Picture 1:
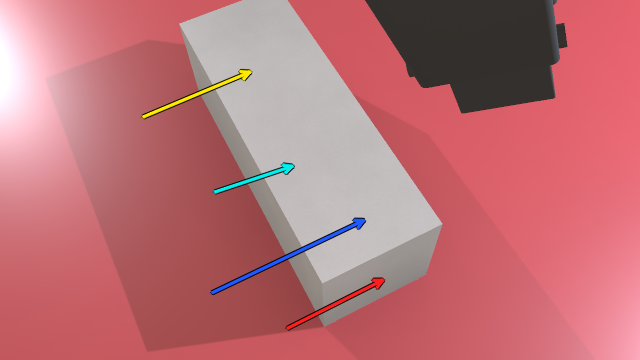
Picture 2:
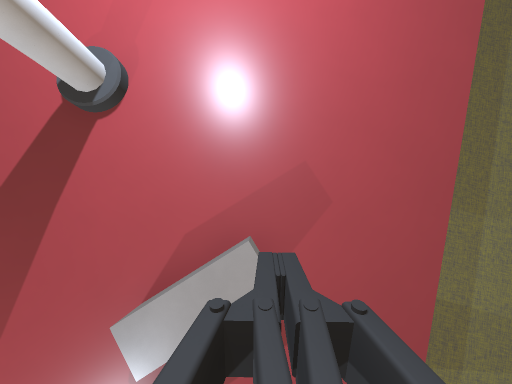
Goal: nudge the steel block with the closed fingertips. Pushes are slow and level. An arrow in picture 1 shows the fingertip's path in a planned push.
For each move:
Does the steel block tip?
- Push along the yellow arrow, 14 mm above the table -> No
